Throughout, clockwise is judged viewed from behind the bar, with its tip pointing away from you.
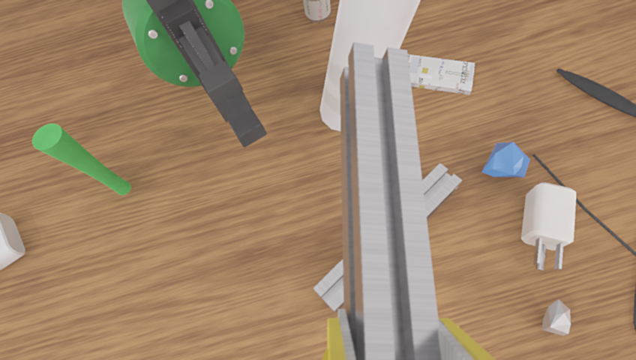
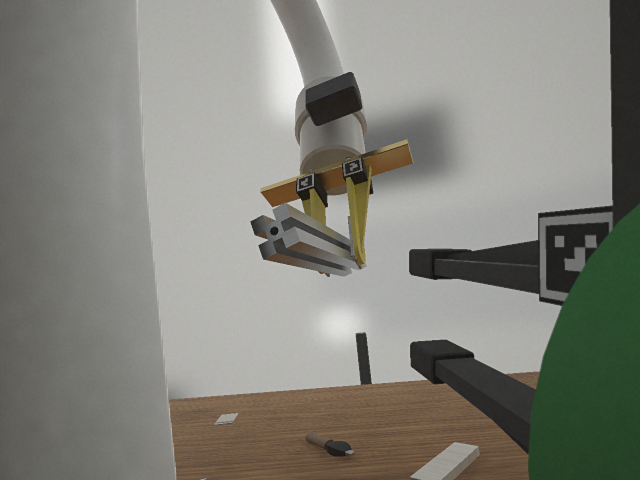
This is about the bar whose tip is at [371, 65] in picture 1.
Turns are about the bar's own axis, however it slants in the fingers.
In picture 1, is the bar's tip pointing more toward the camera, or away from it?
away
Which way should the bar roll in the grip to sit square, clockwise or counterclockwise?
counterclockwise
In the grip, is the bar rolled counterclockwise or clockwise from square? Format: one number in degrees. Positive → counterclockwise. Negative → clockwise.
-11
